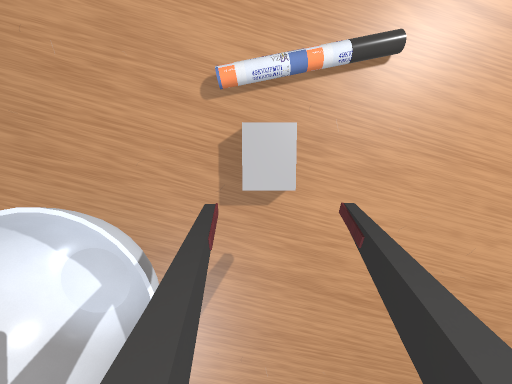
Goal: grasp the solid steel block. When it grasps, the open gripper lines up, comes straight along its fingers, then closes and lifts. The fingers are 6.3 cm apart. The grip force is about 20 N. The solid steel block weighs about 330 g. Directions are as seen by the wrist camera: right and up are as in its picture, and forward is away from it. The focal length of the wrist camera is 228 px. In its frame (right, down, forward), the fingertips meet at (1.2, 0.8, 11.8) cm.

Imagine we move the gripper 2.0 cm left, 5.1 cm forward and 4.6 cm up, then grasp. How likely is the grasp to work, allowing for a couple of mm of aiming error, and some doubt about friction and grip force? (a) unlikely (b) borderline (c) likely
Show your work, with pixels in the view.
Open fingertips: (201, 141) and (287, 141)
Their height above the table: 1.8 cm
Way in: a finger hits the solid steel block at (289, 148).
Answer: a
